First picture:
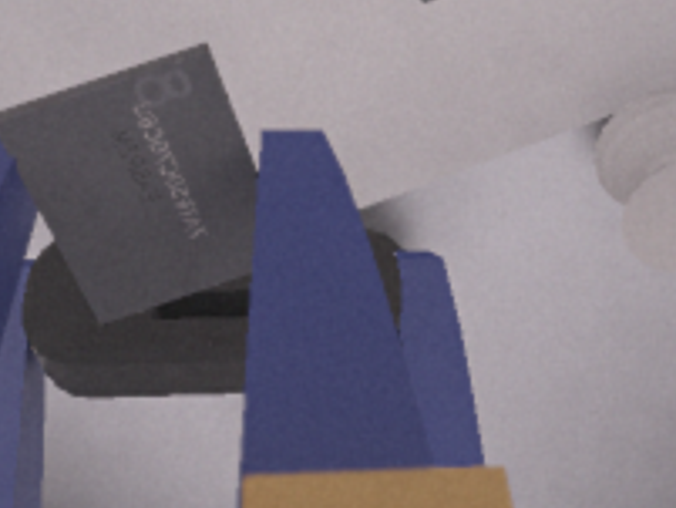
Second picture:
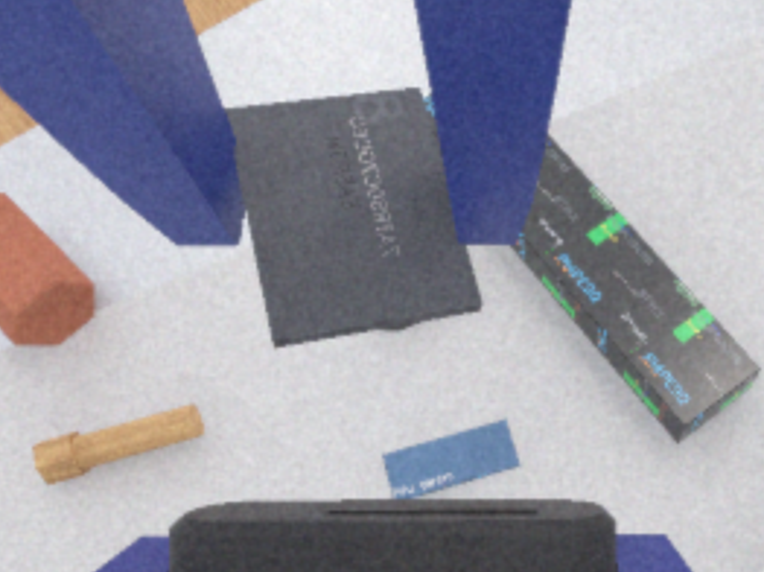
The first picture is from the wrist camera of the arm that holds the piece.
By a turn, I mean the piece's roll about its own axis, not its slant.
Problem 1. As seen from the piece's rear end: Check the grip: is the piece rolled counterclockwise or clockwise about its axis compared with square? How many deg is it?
Counterclockwise, 9°
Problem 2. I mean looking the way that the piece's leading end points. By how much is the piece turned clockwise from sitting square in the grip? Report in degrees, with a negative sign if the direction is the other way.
-9
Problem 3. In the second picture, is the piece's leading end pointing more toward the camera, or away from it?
Toward
